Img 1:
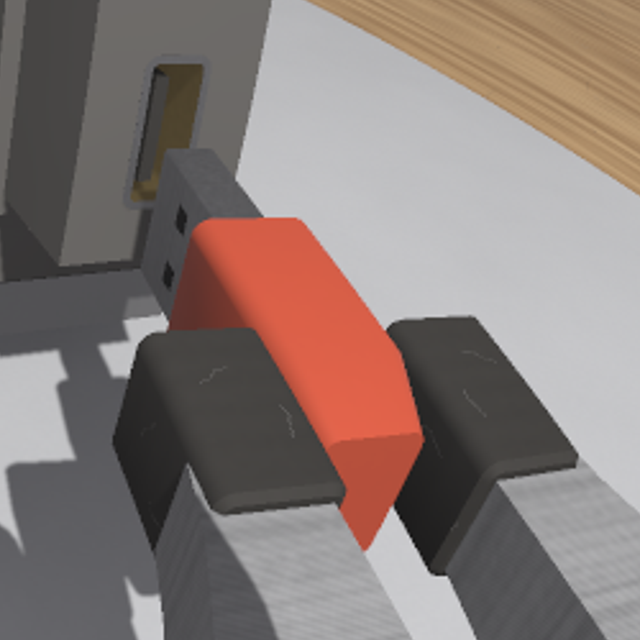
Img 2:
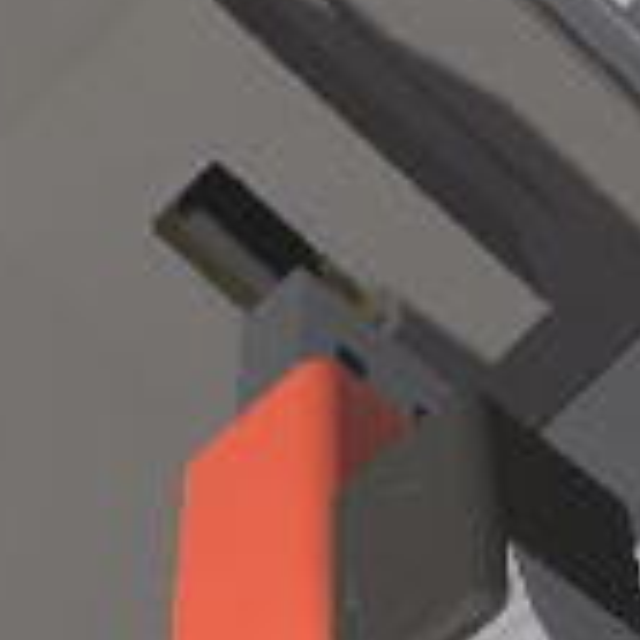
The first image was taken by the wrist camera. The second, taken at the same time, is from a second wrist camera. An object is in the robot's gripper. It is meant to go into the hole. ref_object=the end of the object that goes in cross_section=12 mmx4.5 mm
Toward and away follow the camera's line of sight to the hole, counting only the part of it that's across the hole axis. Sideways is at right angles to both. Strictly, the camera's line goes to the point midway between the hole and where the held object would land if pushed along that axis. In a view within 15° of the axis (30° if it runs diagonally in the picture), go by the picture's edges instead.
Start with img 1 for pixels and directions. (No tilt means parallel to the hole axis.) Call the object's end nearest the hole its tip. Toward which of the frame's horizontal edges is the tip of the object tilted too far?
Toward the top edge
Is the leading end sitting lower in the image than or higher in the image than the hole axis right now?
Lower
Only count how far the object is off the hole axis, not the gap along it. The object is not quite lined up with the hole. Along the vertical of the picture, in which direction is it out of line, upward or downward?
Downward
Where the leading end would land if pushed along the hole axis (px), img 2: [351, 336]
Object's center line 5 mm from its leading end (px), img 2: [358, 413]
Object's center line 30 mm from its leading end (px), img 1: [326, 463]
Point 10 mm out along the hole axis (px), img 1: [230, 189]
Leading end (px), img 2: [356, 360]
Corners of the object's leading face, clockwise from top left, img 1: [164, 147], [213, 147], [185, 268], [138, 270]
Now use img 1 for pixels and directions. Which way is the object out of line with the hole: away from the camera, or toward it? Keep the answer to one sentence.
It is out of line away from the camera.
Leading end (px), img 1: [175, 210]
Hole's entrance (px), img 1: [167, 133]
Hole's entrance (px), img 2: [270, 271]
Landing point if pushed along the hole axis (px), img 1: [157, 193]
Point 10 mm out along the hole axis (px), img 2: [281, 347]
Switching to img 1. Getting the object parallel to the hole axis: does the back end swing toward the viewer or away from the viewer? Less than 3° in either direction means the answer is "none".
Away
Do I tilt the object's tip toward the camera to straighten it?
Yes.
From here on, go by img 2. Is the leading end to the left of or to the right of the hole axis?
Right
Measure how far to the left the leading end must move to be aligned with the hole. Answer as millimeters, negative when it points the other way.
4
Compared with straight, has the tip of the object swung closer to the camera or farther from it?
closer
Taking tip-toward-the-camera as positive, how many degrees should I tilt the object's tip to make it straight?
-7.5 degrees
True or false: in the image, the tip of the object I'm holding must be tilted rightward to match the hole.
False
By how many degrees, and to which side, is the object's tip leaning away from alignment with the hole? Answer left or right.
5.5 degrees, right
